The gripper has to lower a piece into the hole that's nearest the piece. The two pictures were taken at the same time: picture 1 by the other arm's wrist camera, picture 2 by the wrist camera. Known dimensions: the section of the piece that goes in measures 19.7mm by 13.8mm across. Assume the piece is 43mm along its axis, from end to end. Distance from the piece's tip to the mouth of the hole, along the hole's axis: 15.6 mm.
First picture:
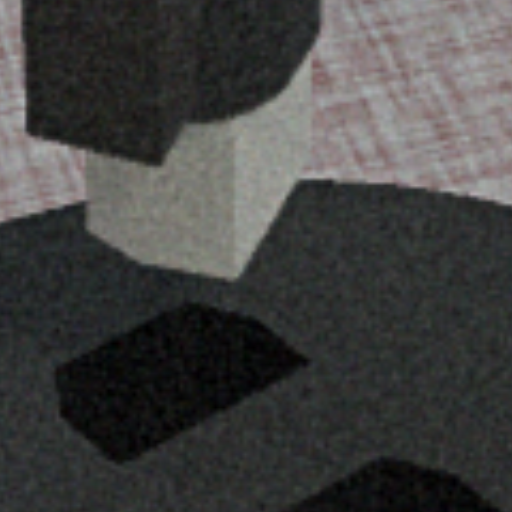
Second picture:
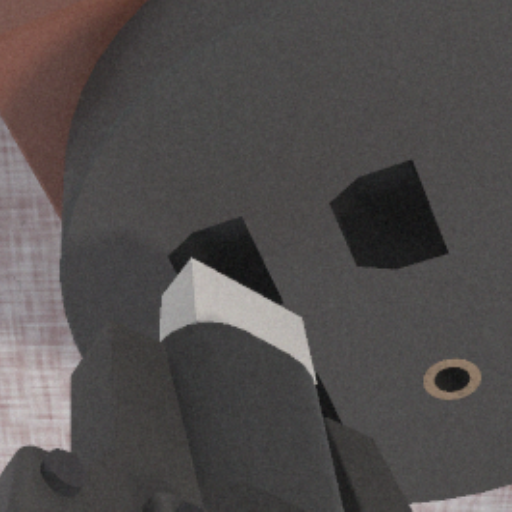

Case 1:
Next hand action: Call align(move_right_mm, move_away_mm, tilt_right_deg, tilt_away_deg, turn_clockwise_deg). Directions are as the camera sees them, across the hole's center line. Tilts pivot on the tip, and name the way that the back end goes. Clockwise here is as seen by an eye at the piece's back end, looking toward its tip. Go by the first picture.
align(-4.1, -2.6, -5, -3, 35)
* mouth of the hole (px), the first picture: (168, 374)
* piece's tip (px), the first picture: (196, 204)
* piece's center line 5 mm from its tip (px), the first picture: (195, 153)
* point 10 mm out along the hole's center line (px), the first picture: (156, 281)
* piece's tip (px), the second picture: (221, 317)
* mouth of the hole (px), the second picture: (222, 273)
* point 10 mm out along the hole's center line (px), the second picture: (229, 314)
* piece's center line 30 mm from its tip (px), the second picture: (238, 464)
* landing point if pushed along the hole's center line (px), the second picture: (211, 253)
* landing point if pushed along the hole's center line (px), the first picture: (213, 349)
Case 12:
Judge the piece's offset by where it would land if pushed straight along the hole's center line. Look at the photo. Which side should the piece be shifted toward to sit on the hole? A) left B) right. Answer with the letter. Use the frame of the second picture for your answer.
B
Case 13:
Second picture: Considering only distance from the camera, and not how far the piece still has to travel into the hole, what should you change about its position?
Move it farther from the camera
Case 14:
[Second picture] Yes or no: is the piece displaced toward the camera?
Yes
